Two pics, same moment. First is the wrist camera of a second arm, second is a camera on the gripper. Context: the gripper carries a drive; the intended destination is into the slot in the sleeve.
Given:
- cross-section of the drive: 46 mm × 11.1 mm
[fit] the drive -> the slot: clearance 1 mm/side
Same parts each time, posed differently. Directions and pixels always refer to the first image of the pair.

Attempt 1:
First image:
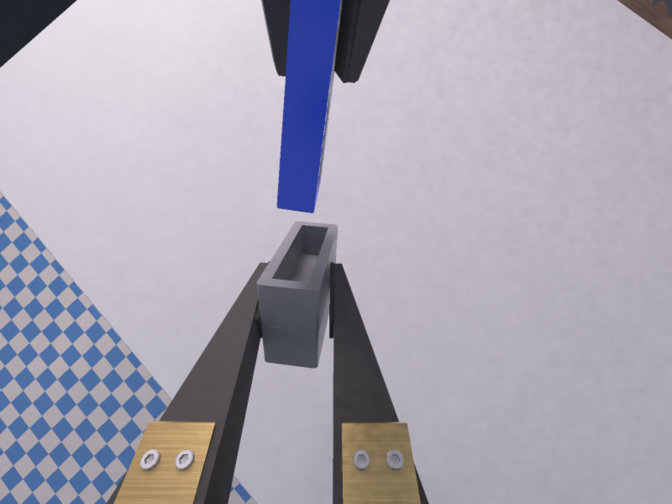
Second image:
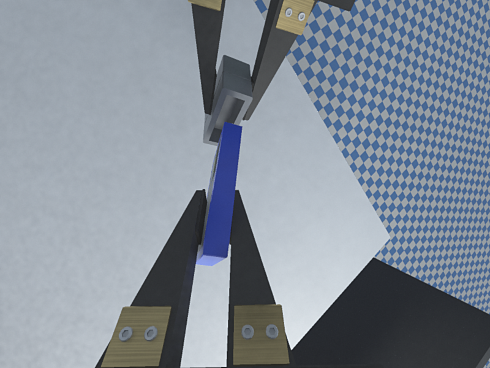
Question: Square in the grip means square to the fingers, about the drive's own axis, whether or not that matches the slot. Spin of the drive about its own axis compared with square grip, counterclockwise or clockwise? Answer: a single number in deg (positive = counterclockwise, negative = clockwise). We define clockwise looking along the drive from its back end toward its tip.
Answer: -15.1

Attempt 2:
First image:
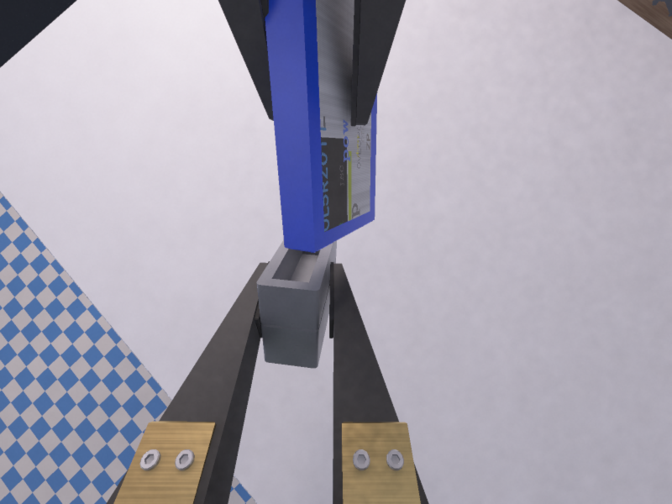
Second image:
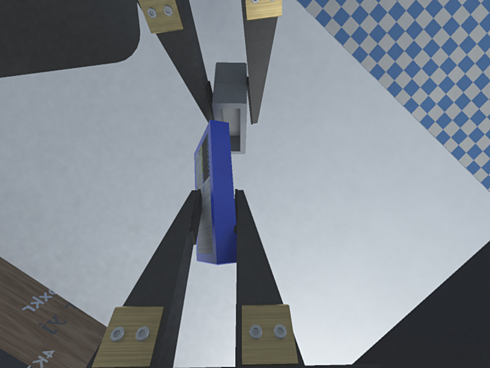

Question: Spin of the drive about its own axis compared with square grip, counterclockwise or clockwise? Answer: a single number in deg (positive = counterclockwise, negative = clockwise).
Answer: -22.5

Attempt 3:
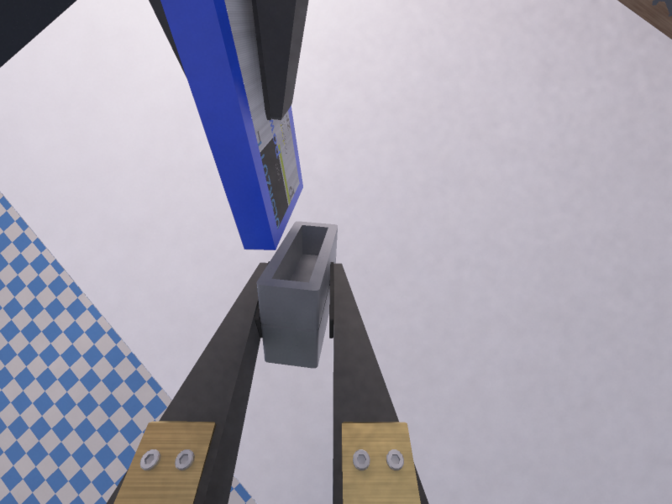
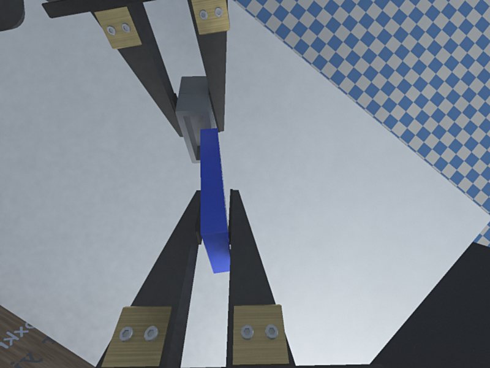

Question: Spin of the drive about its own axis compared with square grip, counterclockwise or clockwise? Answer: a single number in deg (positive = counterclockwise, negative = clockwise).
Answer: 1.0

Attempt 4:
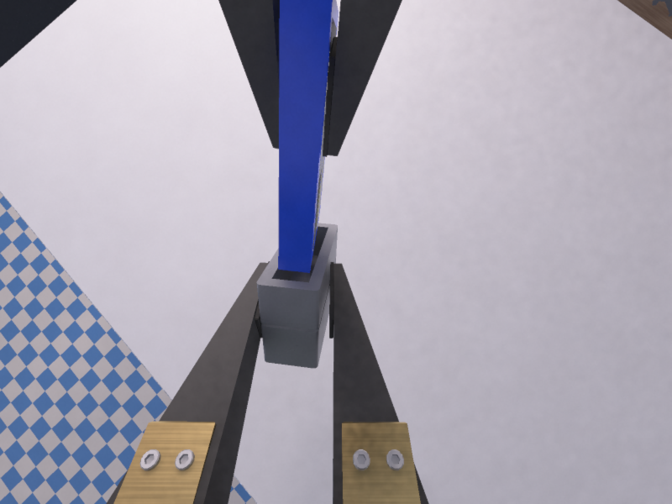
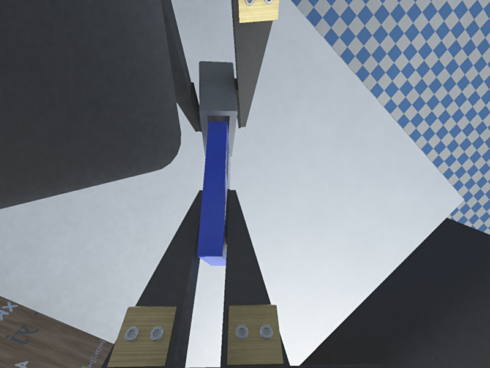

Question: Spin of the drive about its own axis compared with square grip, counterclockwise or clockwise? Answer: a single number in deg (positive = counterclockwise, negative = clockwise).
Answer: 0.0

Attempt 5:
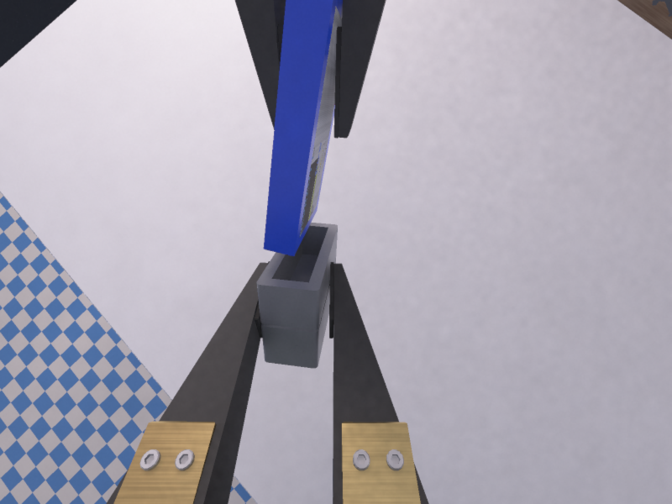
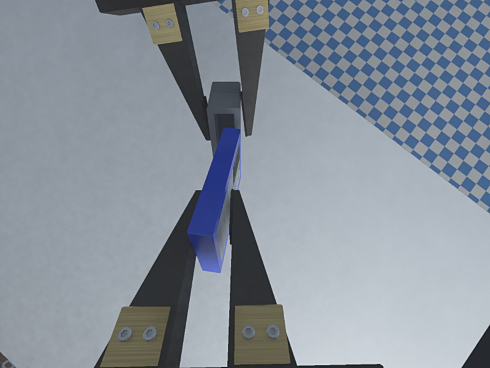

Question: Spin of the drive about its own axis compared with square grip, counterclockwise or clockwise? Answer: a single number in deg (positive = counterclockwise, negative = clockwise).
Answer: 0.0
